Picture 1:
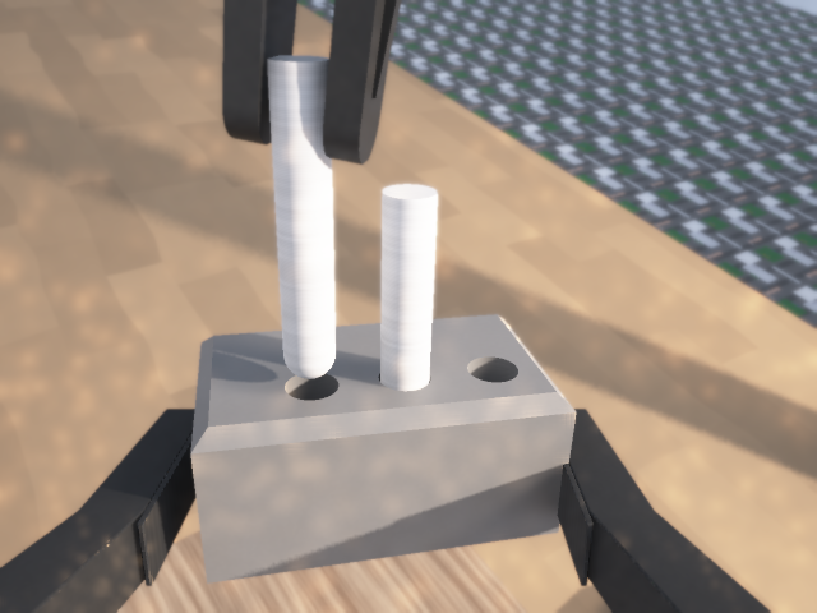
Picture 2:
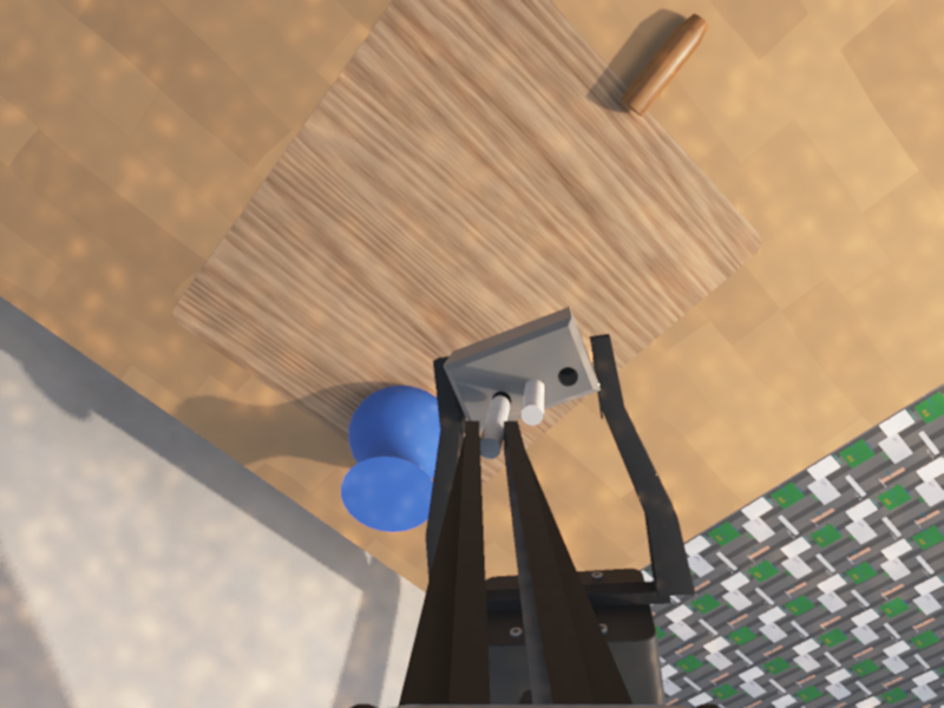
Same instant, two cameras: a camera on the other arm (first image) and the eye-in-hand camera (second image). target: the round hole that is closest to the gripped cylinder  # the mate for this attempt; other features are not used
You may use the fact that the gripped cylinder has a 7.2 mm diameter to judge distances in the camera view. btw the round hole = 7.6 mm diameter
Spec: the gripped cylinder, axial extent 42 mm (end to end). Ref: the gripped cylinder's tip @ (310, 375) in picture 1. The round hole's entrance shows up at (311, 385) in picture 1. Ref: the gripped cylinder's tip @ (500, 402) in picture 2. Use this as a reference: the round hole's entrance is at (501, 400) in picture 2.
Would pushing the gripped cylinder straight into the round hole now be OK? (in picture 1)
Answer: Yes. It's lined up and straight, so slide it straight in.
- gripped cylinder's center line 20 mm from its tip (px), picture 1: (305, 240)
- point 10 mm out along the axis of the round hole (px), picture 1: (309, 322)
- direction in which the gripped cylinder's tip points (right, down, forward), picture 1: [-0.03, 0.91, 0.42]
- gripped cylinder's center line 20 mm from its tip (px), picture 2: (495, 421)
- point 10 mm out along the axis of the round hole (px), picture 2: (499, 409)
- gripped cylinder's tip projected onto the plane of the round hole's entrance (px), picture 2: (501, 400)
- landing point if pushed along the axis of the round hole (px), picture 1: (310, 386)
